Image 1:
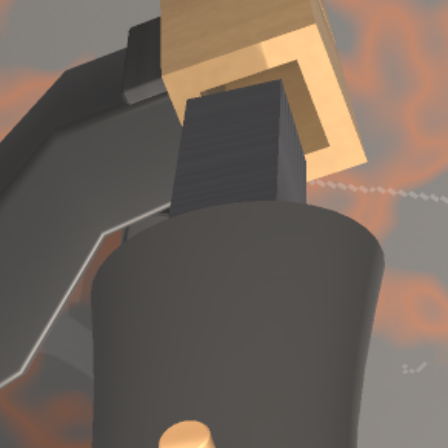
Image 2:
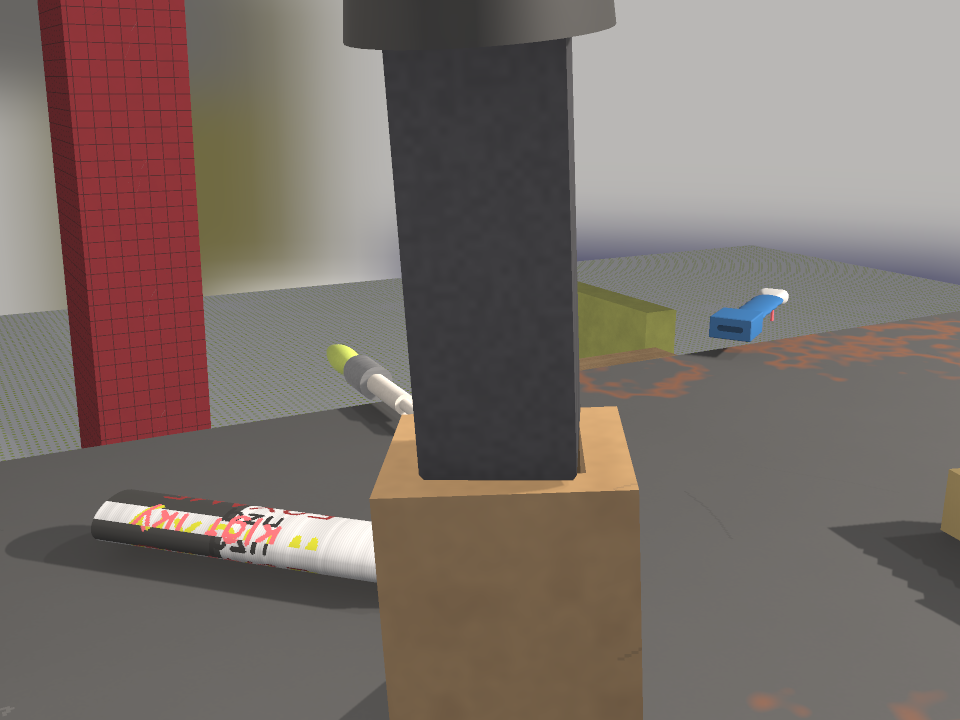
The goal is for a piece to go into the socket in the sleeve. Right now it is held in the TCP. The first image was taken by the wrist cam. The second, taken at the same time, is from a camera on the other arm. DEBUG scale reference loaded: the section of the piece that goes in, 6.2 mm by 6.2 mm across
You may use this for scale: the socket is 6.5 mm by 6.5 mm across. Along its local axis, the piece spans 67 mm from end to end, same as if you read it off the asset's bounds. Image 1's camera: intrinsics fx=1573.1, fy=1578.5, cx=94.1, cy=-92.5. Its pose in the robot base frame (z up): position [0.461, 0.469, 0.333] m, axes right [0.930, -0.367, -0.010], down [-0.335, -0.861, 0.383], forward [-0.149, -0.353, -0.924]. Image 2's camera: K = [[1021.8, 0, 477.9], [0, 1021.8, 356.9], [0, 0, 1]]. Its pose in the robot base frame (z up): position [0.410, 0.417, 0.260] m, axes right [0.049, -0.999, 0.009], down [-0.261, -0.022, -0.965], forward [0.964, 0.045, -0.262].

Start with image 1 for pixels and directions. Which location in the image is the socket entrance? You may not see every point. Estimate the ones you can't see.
(265, 119)
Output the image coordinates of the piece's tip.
(247, 128)
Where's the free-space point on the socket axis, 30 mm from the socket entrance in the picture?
(309, 414)
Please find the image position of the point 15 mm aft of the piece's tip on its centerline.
(236, 263)
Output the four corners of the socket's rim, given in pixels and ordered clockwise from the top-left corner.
(199, 92), (296, 59), (330, 146), (234, 177)
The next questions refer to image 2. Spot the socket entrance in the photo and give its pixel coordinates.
(506, 447)
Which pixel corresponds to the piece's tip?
(504, 447)
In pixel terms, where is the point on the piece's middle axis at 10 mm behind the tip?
(492, 212)
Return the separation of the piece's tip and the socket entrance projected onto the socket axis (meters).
0.0005
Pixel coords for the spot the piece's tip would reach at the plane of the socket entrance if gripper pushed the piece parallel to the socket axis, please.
(505, 458)
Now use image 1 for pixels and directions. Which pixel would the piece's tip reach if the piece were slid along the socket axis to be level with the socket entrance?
(246, 125)
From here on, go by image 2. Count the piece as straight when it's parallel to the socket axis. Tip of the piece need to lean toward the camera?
Yes
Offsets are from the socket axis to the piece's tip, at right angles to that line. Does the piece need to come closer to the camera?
No.
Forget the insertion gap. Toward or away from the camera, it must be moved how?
Away from the camera
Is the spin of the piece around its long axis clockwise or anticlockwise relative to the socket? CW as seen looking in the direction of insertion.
Clockwise
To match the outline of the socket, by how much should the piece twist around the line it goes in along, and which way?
Anticlockwise, 4°.
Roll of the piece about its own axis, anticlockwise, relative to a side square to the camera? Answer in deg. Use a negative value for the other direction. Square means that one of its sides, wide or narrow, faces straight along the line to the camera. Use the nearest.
-7
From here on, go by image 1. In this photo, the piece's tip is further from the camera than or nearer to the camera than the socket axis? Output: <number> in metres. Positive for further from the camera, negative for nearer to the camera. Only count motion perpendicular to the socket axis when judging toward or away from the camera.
0.0003
